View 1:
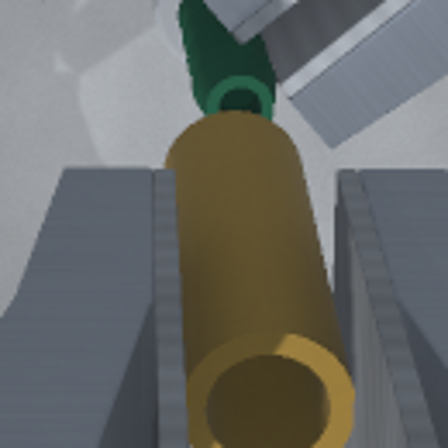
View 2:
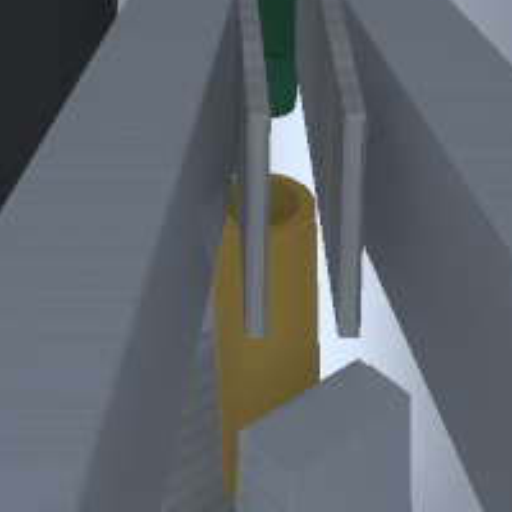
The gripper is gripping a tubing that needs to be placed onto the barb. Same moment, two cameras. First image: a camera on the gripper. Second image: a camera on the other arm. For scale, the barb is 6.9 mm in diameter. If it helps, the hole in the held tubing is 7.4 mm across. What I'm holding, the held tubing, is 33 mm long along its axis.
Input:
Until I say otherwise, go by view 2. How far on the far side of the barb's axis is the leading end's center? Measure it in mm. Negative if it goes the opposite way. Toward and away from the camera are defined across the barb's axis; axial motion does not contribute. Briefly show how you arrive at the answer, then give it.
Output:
View 2: leading end at [261, 202], barb at [266, 103]
View 1: leading end at [232, 173], barb at [240, 108]
Let g be the gap along the axis, d the offset away from view 2's camera, and s the offset to the right in view 2
s ≈ -0.2 mm
In view 2 it looks 9.2 mm out along the axis: 0.88 g - 0.48 d = 9.2
In view 1 it looks -1.8 mm across the axis (right is positive): -0.88 d + 0.48 s = -1.8
Solving: g = 11.5 mm, d = 1.9 mm
Final answer: 1.9
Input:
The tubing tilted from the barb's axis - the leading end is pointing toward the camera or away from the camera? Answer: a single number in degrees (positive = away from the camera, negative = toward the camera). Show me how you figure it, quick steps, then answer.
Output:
Leading end at [261, 202]
20 mm back along its center line: [267, 372]
If it were straight, that would be at [258, 381]
The difference has a component of 8.6 px away from the camera
At about 6.72 px/mm, that's 8.6 / 6.72 = 1.3 mm
Its rear end leans asin(1.3 / 20) = 4° that way, so its leading end points toward the camera
Final answer: -4
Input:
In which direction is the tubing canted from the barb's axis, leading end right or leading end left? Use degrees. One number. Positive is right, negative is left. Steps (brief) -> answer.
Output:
Leading end at [261, 202]
20 mm back along its center line: [267, 372]
If it were straight, that would be at [258, 381]
The difference has a component of 9.4 px right
At about 10.1 px/mm, that's 9.4 / 10.1 = 0.9 mm
Its rear end leans asin(0.9 / 20) = 3° that way, so its leading end points left
Final answer: -3
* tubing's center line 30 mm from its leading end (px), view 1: [264, 387]
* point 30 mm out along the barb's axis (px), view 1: [278, 257]
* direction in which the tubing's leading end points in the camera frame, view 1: [-0.01, -0.31, 0.95]
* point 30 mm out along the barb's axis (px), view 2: [260, 380]
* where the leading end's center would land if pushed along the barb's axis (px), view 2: [264, 93]
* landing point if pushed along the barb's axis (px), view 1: [220, 122]
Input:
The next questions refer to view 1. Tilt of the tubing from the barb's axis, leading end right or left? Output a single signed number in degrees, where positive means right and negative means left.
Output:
2
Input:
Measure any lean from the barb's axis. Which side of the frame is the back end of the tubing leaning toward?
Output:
Left
